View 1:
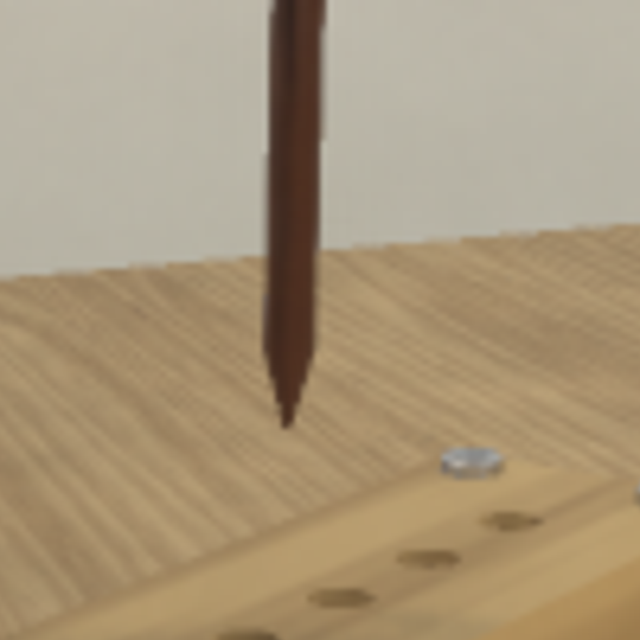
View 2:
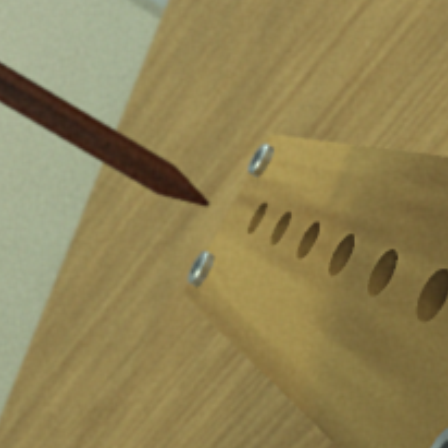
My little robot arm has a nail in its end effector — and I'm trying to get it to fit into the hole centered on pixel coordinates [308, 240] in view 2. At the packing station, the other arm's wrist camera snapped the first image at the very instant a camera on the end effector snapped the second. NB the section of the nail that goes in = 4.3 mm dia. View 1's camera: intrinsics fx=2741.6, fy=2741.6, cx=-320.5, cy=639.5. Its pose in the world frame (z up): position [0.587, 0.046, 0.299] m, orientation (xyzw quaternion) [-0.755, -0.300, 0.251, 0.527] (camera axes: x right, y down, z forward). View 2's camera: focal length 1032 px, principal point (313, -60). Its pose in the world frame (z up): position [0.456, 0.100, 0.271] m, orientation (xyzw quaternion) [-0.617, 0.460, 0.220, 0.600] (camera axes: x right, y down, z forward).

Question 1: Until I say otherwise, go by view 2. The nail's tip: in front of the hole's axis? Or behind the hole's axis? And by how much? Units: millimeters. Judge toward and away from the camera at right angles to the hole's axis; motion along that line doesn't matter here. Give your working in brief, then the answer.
View 2: tip at (208, 204), hole at (308, 240)
View 1: tip at (287, 427), hole at (339, 598)
Let g be the gap along the axis, d the offset away from view 2's camera, and s the offset downward in view 2
s ≈ 2.6 mm
In view 2 it looks 13.5 mm out along the axis: 0.95 g + 0.32 d = 13.5
In view 1 it looks -4.5 mm across the axis (right is positive): 0.57 d - 0.82 s = -4.5
Solving: g = 15.6 mm, d = -4.2 mm
Answer: In front, 4.2 mm
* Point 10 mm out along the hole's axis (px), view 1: (341, 486)
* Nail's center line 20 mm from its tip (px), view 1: (293, 189)
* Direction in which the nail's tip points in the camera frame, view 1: [0.04, 0.95, 0.30]
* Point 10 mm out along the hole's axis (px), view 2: (247, 204)
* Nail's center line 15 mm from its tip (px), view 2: (109, 146)
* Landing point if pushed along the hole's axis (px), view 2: (307, 262)
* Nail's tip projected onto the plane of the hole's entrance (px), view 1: (285, 604)
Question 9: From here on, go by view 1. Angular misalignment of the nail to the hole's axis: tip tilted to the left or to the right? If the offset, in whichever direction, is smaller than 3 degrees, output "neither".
neither
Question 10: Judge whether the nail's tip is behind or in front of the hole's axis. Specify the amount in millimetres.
In front, 1.9 mm
